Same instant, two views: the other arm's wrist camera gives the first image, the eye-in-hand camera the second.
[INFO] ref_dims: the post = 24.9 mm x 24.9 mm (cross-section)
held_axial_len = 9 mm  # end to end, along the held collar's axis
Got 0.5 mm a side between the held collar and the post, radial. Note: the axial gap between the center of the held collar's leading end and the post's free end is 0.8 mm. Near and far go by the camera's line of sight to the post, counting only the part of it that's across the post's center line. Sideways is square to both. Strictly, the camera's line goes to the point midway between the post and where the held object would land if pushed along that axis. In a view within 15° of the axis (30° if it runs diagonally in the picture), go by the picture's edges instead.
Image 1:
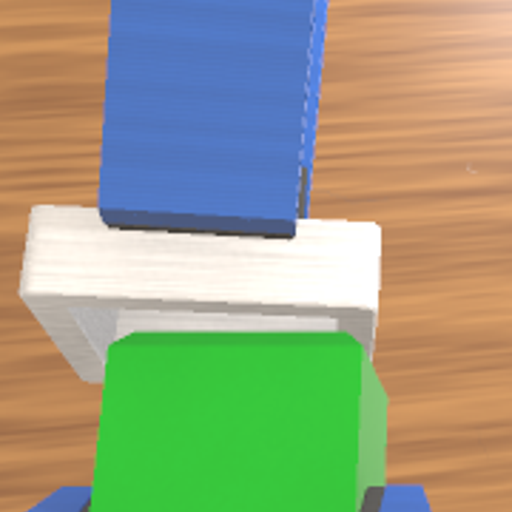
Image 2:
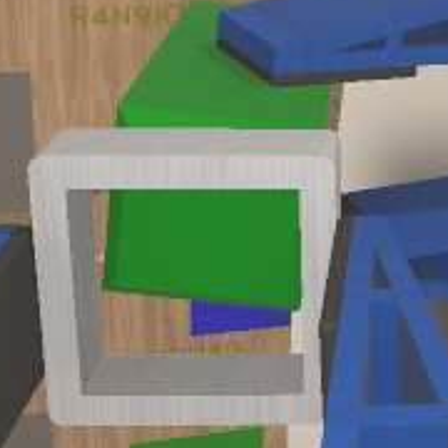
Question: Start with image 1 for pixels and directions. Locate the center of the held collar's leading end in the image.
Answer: (215, 349)
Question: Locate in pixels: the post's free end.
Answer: (261, 356)
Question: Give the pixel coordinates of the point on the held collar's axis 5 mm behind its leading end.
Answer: (219, 305)
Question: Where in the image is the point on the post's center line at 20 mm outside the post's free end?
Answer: (273, 184)
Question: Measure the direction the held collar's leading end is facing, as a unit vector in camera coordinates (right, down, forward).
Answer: [0.01, 0.94, -0.35]
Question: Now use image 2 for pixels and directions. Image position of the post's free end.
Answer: (209, 217)
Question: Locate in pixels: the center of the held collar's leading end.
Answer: (203, 258)
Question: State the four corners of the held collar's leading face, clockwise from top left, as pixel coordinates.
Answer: (53, 127), (340, 128), (343, 380), (73, 382)
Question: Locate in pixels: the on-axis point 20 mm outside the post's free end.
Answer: (179, 301)
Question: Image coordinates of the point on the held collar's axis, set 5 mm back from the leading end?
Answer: (195, 278)
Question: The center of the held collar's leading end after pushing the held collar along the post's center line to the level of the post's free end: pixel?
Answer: (204, 255)
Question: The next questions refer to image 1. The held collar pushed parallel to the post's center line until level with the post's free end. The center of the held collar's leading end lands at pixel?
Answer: (215, 356)
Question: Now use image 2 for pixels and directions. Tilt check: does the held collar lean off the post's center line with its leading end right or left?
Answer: right
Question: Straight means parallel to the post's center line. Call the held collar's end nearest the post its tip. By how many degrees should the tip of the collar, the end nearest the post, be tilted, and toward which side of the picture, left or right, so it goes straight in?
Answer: 2° to the left
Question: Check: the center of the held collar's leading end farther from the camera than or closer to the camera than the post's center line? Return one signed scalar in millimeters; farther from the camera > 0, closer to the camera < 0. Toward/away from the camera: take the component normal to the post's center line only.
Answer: 5.0
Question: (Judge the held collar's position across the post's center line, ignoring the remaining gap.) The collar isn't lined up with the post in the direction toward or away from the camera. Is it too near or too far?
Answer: Too far
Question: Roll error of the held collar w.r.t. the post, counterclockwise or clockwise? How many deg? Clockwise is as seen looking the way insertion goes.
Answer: counterclockwise, 8 degrees
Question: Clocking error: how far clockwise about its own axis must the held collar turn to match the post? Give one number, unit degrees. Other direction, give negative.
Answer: 8
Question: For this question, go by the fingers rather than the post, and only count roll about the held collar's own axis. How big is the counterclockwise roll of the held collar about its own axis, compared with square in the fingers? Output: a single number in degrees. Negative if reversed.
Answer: -1
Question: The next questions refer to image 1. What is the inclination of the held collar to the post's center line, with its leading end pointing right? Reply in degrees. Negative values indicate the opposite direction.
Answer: 0
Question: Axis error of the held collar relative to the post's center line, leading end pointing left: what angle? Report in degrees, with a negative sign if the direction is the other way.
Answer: 0
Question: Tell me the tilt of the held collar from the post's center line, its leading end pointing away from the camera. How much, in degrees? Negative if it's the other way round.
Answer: -2
